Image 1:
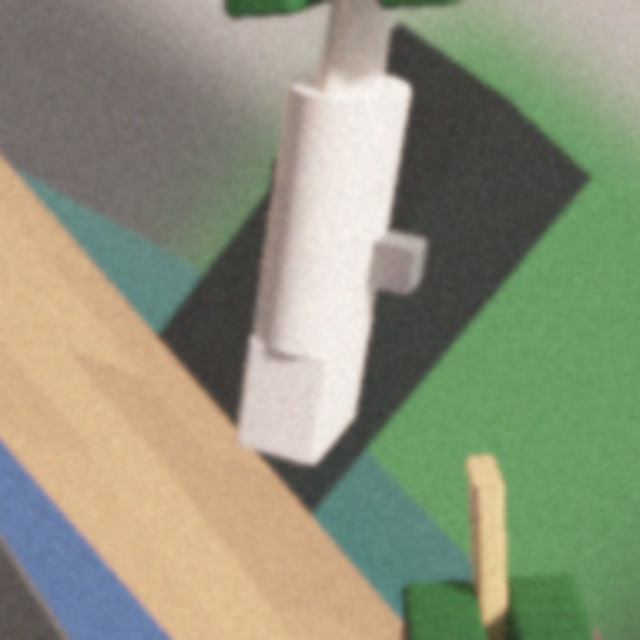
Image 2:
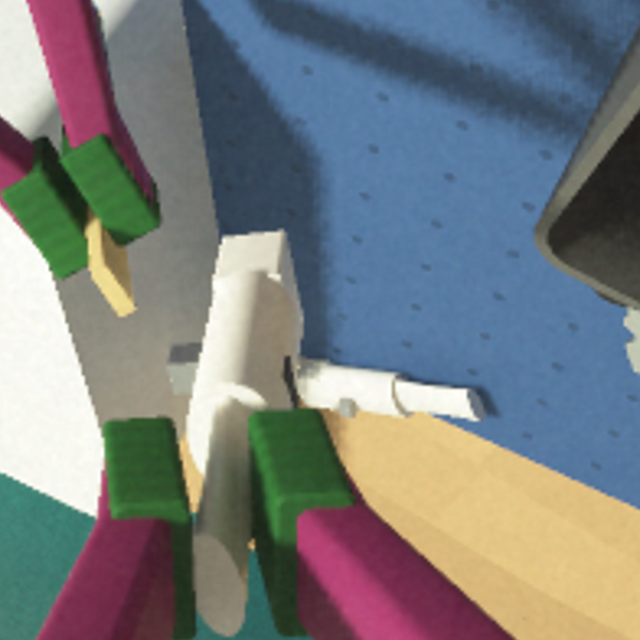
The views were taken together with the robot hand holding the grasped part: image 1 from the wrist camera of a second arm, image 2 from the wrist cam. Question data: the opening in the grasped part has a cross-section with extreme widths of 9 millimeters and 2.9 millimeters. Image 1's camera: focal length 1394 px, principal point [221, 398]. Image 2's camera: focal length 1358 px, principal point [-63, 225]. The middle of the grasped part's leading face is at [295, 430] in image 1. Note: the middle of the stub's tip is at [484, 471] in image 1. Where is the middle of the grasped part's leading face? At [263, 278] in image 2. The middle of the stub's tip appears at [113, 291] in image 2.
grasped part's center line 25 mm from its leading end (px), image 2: [247, 379]
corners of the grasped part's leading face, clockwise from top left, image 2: [221, 236], [285, 229], [303, 320], [241, 326]
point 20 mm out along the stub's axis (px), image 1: [477, 284]
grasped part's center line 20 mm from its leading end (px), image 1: [322, 258]
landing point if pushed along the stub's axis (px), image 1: [297, 456]

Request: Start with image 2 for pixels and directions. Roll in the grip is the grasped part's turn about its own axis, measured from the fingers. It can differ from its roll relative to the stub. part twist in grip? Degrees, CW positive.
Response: -10°

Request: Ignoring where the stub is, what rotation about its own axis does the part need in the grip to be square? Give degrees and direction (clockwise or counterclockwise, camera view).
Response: 10° clockwise
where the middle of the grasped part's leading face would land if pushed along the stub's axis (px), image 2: [259, 268]

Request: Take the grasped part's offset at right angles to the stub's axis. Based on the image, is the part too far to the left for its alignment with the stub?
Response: No

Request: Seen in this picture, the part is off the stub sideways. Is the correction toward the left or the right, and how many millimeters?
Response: Toward the left, 21 mm
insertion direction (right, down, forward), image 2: [0.05, -0.46, 0.89]
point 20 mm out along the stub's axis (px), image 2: [122, 367]
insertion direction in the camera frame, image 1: [0.09, 0.95, 0.30]

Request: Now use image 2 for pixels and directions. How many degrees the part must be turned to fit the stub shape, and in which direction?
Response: 18° counterclockwise

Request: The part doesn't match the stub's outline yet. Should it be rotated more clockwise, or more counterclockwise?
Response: It should be rotated more counterclockwise.

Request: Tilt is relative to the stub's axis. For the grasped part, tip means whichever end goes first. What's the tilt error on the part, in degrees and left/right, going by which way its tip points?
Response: 13° right

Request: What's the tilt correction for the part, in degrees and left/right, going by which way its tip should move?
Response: 13° left

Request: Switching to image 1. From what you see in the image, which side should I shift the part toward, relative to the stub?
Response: The right

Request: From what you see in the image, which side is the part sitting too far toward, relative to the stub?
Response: The left
